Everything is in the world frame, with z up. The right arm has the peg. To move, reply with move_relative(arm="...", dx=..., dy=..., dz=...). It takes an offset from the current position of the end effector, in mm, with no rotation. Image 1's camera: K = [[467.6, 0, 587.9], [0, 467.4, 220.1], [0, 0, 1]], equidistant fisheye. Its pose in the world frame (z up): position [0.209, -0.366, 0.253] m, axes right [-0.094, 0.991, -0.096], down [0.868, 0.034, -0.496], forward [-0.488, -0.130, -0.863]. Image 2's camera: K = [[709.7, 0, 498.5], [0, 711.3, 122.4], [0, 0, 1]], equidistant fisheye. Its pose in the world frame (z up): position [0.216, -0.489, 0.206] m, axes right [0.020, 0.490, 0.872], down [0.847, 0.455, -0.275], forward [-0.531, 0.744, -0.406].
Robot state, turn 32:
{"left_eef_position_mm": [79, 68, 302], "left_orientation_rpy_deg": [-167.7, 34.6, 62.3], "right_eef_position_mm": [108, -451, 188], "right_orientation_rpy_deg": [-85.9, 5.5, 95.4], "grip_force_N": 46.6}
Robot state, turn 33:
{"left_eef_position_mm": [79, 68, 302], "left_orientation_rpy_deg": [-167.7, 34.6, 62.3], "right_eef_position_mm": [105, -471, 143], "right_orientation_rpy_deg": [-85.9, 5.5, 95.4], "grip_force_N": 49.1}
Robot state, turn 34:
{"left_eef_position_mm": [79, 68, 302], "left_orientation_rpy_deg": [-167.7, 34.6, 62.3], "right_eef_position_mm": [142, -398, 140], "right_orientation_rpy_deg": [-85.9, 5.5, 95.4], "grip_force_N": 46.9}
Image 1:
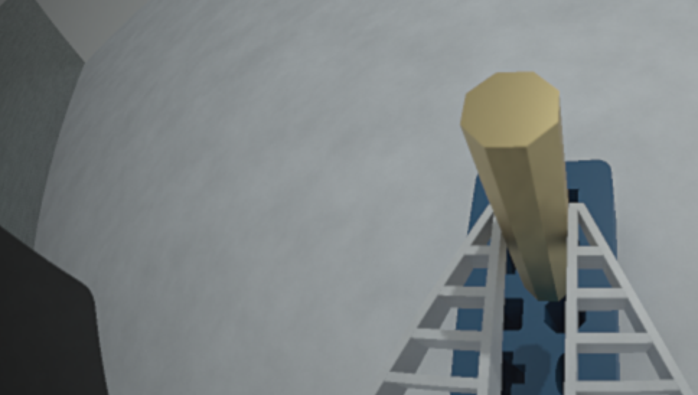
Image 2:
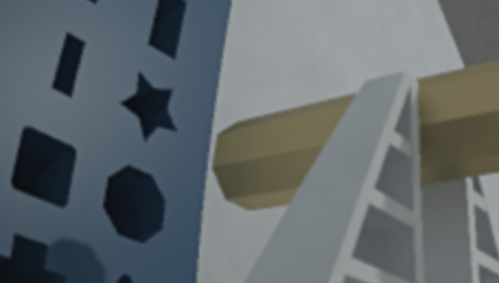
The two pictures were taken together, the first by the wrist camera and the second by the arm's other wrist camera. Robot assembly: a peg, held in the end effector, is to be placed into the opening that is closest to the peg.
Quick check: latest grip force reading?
46.9 N
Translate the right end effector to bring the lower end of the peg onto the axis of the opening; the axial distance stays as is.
move_relative(arm="right", dx=0, dy=0, dz=0)
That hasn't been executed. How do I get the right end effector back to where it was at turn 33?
move_relative(arm="right", dx=-37, dy=-73, dz=3)
